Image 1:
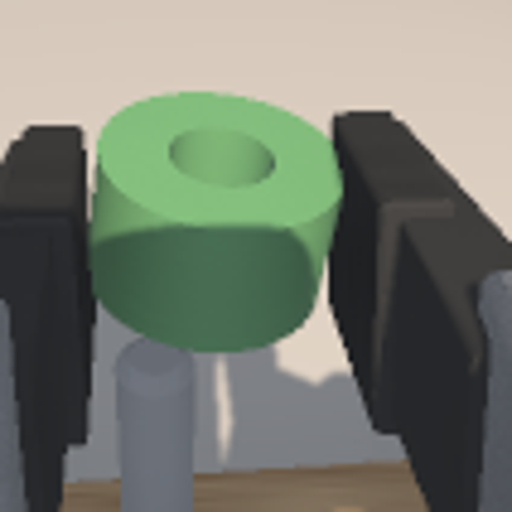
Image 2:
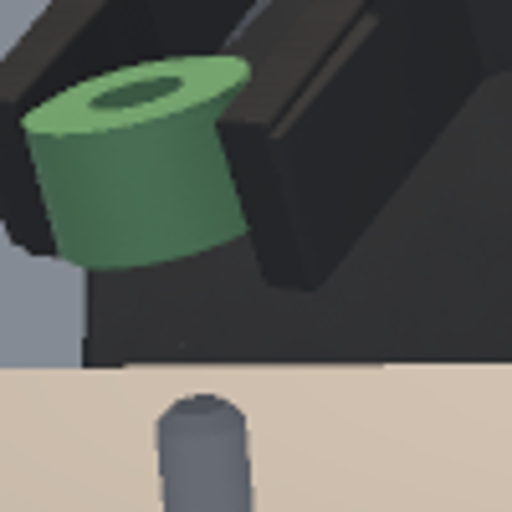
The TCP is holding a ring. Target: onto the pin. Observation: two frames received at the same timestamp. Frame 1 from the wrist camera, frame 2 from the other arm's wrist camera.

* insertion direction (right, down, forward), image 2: [0.09, 0.96, 0.27]
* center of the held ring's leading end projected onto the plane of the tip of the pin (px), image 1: (199, 387)
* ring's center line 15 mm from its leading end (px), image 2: (138, 105)
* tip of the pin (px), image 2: (198, 404)
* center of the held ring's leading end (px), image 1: (202, 276)
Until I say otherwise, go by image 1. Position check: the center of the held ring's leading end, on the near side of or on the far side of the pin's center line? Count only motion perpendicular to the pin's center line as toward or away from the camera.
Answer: near side
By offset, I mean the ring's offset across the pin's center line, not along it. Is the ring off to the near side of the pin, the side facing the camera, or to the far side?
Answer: near
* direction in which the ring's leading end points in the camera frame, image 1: [-0.10, 0.78, 0.62]
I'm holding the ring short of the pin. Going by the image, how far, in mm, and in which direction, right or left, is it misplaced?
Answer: 5.7 mm, right
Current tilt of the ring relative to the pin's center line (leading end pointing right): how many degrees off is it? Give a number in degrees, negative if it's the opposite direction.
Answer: -7
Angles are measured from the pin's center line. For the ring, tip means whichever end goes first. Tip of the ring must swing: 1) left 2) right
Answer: 2
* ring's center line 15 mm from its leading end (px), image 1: (219, 168)
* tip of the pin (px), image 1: (154, 356)
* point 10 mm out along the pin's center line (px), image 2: (191, 324)
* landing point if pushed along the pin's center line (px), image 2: (184, 383)
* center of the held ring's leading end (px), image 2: (169, 225)
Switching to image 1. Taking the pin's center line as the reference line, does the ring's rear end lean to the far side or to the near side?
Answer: far side
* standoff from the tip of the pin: 19.8 mm
